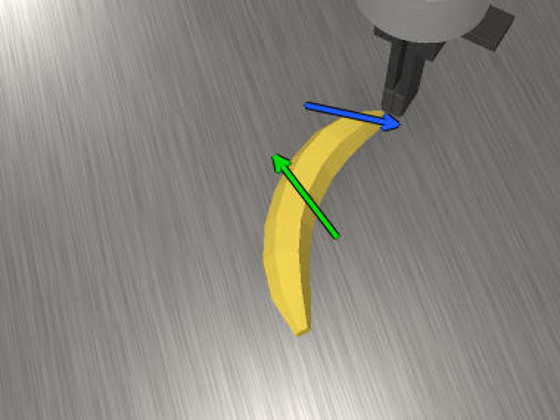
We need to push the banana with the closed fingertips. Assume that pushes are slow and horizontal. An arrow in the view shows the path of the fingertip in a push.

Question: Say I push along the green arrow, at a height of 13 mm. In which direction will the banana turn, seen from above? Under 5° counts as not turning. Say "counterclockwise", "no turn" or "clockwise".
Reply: clockwise
